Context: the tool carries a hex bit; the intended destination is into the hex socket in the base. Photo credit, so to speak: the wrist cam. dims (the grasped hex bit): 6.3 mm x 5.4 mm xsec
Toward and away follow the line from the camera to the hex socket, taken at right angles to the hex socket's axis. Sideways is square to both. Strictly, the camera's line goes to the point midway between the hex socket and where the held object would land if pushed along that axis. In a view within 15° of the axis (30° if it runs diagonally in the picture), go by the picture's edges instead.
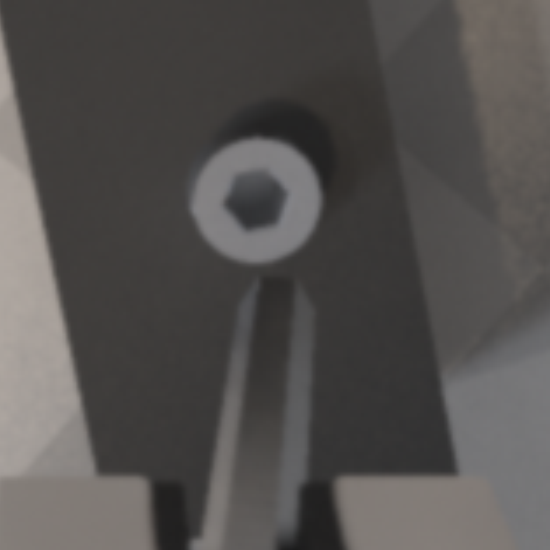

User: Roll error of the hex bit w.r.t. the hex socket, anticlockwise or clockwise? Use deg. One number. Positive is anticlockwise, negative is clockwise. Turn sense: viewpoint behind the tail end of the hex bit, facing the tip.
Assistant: -12
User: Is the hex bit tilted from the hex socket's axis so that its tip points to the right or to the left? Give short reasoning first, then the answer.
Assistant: Tip at (277, 306)
30 mm back along its center line: (260, 466)
If it were straight, that would be at (351, 451)
The difference has a component of 87.4 px to the left
At about 14.67 px/mm, that's 87.4 / 14.67 = 6.0 mm
Its tail end leans asin(6.0 / 30) = 12° that way, so its tip points to the right
=> right
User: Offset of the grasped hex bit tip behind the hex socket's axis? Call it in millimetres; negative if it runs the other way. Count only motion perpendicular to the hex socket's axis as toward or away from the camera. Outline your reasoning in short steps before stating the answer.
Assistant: Tip at (277, 306), hex socket at (257, 201)
Gap along the axis ≈ 33.0 mm
Pushed straight in, it lands at (222, 200)
Its miss has a component of 16.7 px toward the viewer
Scale that way ≈ 9.5 px/mm
Offset = 16.7 / 9.5 = 1.8 mm
=> -1.8
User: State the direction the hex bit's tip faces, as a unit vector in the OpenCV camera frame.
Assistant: [0.18, -0.16, 0.97]
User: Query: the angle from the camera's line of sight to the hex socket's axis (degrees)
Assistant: 18°
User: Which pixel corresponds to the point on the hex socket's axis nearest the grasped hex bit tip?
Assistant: (318, 306)
